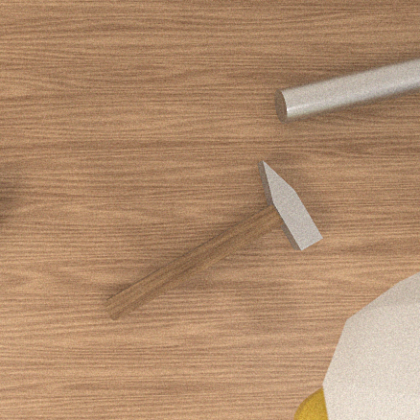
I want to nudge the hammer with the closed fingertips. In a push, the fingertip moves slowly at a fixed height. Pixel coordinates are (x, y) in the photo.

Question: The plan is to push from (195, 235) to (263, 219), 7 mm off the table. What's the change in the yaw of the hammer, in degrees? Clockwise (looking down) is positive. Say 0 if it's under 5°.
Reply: -25
